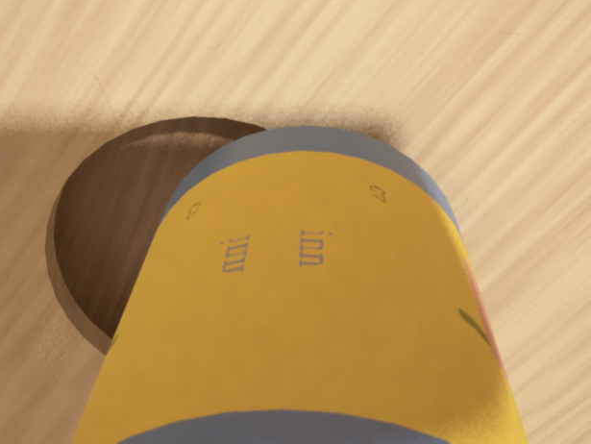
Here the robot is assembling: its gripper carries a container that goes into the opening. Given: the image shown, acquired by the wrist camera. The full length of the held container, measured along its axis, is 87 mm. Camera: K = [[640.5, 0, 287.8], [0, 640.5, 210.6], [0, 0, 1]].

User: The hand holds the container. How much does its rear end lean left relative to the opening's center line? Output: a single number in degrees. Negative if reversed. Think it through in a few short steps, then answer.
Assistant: Leading end at (308, 257)
30 mm back along its center line: (303, 378)
If it were straight, that would be at (320, 366)
The difference has a component of 15.8 px left
At about 6.86 px/mm, that's 15.8 / 6.86 = 2.3 mm
Its rear end leans asin(2.3 / 30) = 4° that way, so its leading end points right
Answer: 4

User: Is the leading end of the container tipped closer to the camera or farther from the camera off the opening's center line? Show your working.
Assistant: Leading end at (308, 257)
30 mm back along its center line: (303, 378)
If it were straight, that would be at (320, 366)
The difference has a component of 12.5 px farther from the camera
At about 5.31 px/mm, that's 12.5 / 5.31 = 2.4 mm
Its rear end leans asin(2.4 / 30) = 5° that way, so its leading end points closer to the camera
Answer: closer

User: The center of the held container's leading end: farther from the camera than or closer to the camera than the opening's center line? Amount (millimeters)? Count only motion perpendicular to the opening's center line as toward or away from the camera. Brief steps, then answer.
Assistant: Leading end at (308, 257), opening at (208, 268)
Gap along the axis ≈ 4.0 mm
Pushed straight in, it lands at (306, 246)
Its miss has a component of 24.0 px closer to the camera
Scale that way ≈ 4.43 px/mm
Offset = 24.0 / 4.43 = 5.4 mm
Answer: 5.4 mm closer
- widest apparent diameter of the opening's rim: 322 px
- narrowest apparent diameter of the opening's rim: 270 px
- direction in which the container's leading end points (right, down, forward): [0.05, -0.53, 0.85]
